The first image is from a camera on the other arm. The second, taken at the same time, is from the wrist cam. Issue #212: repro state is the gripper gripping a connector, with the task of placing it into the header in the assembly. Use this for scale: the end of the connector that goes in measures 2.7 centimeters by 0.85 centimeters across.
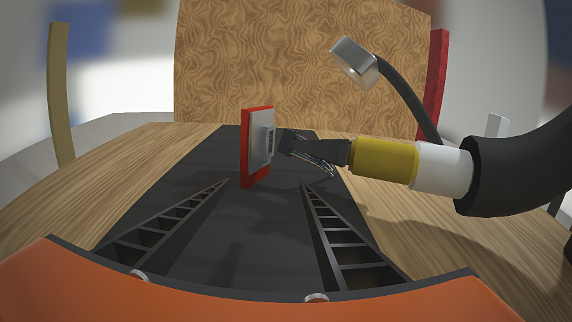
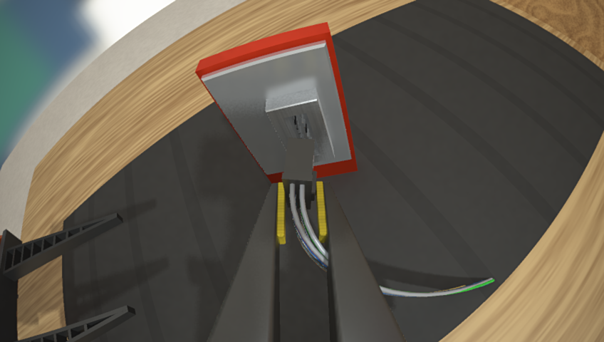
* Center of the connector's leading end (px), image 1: [282, 139]
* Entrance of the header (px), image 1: [270, 142]
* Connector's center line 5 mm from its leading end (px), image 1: [285, 141]
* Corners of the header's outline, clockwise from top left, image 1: [269, 131], [273, 130], [271, 152], [268, 154]
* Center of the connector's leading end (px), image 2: [302, 157]
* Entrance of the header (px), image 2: [304, 137]
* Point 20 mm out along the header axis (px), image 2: [306, 179]
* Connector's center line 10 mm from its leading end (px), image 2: [299, 182]
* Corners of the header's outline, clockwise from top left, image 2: [283, 118], [306, 113], [321, 154], [302, 158]
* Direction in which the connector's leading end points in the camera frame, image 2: [0.09, -0.90, 0.42]
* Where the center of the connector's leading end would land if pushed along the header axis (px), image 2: [300, 128]
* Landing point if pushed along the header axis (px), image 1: [271, 137]

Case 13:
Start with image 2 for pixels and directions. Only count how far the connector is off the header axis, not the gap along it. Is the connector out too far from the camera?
No

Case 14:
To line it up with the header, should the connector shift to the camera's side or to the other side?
the other side

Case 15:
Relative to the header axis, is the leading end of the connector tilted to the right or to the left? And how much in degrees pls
8° right

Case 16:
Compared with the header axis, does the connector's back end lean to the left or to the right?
Left

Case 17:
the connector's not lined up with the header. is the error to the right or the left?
to the left

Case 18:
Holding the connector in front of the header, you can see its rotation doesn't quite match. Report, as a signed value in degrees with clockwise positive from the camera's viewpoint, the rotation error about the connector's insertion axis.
+14 degrees

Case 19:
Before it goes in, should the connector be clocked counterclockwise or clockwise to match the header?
counterclockwise

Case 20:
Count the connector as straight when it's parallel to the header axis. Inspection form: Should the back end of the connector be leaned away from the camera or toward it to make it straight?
The back end should be leaned 8° toward the camera.

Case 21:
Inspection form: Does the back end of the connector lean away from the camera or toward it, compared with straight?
The back end leans 8° away from the camera.
